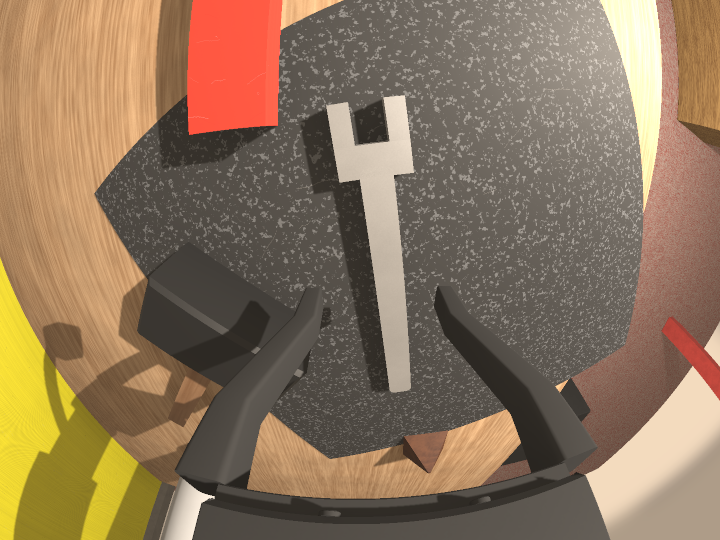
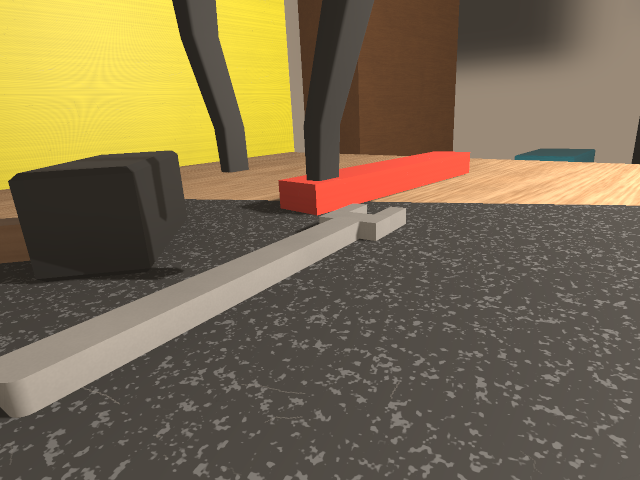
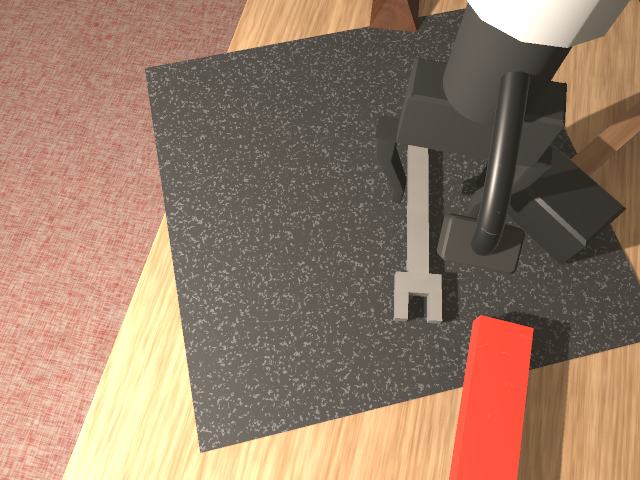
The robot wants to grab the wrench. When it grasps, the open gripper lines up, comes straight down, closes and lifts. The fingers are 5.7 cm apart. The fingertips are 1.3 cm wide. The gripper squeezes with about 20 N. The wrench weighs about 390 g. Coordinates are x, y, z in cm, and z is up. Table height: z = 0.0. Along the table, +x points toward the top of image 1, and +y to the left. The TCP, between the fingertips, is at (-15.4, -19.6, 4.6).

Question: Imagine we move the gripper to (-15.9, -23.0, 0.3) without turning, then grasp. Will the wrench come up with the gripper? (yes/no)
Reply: no

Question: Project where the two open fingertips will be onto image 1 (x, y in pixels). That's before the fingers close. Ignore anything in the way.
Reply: (382, 267) and (466, 267)

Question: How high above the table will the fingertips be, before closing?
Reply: 0.3 cm

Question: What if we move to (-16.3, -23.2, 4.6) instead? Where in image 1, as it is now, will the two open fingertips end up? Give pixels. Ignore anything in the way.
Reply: (391, 313) and (492, 309)

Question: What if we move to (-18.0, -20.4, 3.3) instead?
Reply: (340, 323) and (435, 321)

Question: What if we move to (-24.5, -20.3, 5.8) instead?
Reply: (341, 419) and (425, 416)

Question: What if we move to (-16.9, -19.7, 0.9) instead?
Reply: (331, 285) and (420, 284)

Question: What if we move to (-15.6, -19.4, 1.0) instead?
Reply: (325, 269) and (418, 268)

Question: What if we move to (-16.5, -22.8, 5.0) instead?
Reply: (385, 321) and (488, 316)
